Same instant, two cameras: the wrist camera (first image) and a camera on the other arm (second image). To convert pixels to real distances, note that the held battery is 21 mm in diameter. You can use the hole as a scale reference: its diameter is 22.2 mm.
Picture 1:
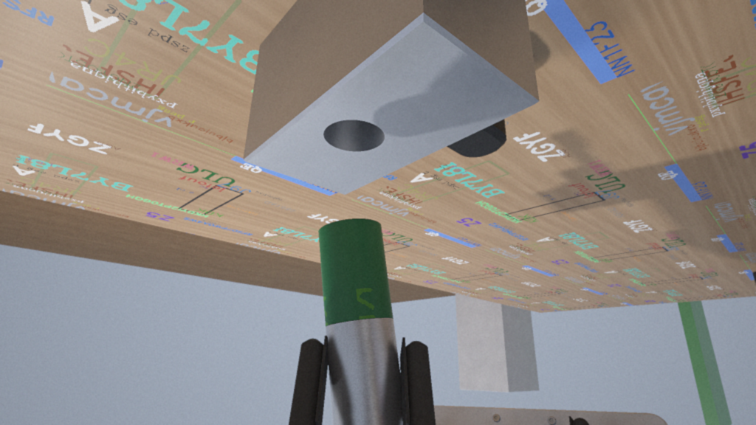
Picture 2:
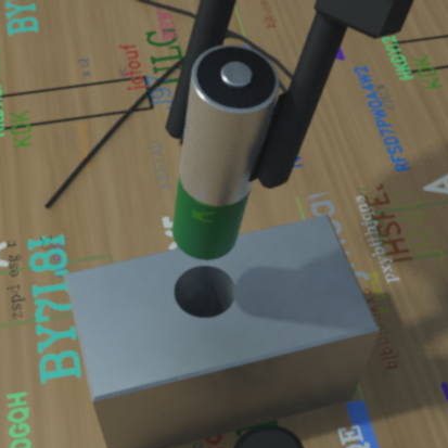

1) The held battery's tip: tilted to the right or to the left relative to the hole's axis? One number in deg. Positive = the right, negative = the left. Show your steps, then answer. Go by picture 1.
Tip at (349, 228)
50 mm back along its center line: (366, 390)
If it were straight, that would be at (342, 391)
The difference has a component of 23.6 px to the right
At about 3.44 px/mm, that's 23.6 / 3.44 = 6.9 mm
Its rear end leans asin(6.9 / 50) = 8° that way, so its tip points to the left
So: -8
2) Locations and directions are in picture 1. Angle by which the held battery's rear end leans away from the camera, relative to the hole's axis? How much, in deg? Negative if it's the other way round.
0
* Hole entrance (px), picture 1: (354, 136)
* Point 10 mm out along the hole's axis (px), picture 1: (353, 161)
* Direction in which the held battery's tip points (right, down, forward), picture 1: [-0.12, -0.93, 0.34]
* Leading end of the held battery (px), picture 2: (204, 232)
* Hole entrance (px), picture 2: (204, 291)
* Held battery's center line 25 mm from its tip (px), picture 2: (214, 186)
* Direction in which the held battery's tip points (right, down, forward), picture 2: [-0.11, 0.43, 0.90]
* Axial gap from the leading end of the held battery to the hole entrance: 35.0 mm
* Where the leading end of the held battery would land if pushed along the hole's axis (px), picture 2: (204, 290)
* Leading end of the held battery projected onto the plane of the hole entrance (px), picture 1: (353, 136)
